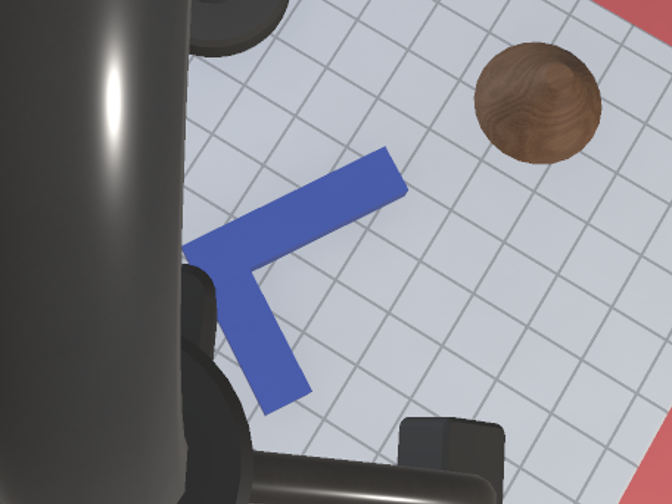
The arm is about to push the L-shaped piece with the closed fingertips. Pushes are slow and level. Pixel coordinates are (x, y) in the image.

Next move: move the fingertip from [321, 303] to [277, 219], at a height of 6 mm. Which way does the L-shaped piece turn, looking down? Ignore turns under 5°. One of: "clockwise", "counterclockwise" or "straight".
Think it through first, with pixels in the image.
In the image, it goes mostly up.
The center of mass is at [281, 265].
The push's line passes right of the center of mass.
Pushing up, right of the center of mass, turns it counterclockwise.
Answer: counterclockwise
